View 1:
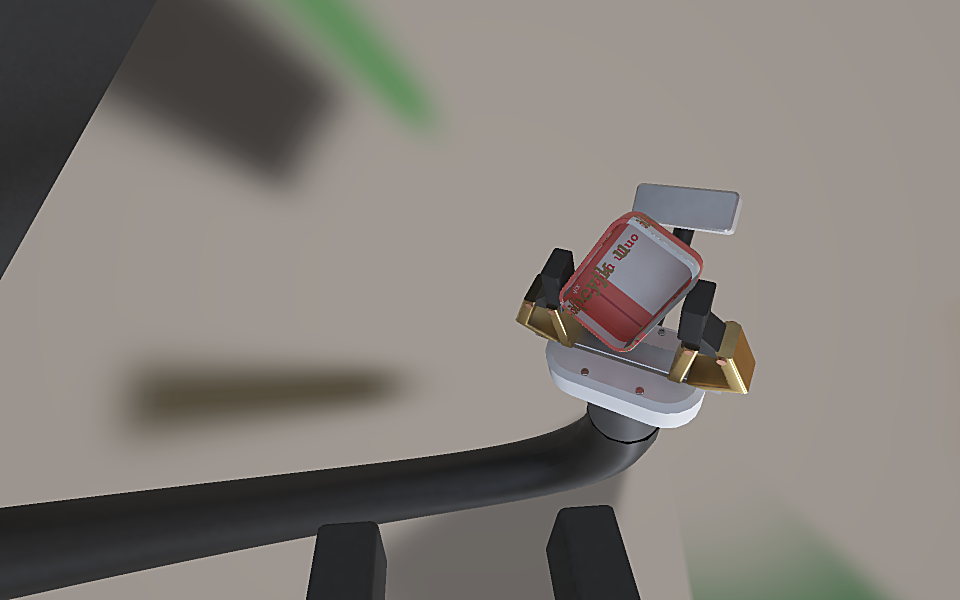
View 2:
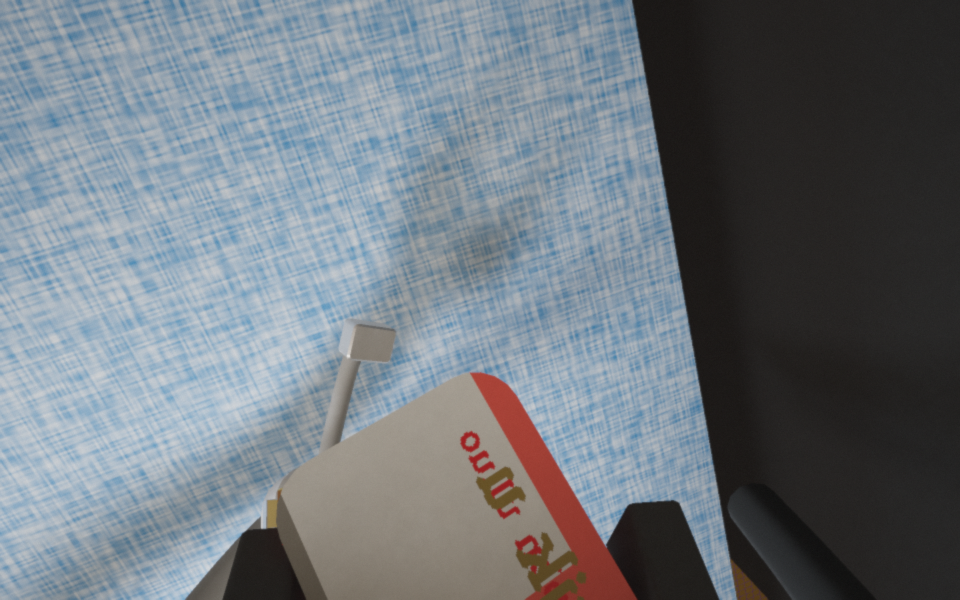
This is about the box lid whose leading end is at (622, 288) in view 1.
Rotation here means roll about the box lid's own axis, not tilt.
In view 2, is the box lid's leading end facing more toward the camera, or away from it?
Away
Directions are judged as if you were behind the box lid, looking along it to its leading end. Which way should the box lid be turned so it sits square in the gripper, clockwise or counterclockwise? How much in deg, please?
Clockwise, 27.3°
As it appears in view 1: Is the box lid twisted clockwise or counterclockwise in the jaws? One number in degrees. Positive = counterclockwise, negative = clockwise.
-27.3
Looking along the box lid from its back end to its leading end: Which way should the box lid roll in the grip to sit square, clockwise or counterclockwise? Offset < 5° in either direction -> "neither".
Clockwise
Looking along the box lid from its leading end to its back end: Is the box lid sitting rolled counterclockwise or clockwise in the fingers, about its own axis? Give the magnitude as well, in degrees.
Clockwise, 27.3°
